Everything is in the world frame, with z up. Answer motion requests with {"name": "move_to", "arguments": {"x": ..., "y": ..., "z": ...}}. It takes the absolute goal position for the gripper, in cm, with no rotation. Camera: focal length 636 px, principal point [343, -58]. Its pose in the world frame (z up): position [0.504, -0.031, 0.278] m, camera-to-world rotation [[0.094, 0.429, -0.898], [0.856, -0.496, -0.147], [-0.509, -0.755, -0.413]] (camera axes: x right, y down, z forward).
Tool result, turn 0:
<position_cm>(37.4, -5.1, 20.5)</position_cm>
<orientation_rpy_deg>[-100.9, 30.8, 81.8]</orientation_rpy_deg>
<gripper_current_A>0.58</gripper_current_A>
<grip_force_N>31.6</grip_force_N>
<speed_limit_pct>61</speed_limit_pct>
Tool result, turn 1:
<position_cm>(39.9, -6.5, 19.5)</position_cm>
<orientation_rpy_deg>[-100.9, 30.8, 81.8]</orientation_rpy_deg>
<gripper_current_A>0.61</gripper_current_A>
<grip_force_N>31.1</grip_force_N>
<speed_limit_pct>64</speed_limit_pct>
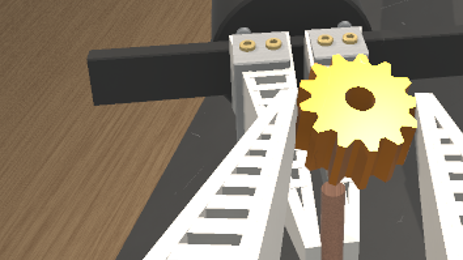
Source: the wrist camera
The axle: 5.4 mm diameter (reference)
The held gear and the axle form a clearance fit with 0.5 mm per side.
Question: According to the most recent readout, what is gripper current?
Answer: 0.61 A
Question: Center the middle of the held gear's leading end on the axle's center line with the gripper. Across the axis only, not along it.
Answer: {"name": "move_to", "arguments": {"x": 39.7, "y": -6.8, "z": 19.6}}
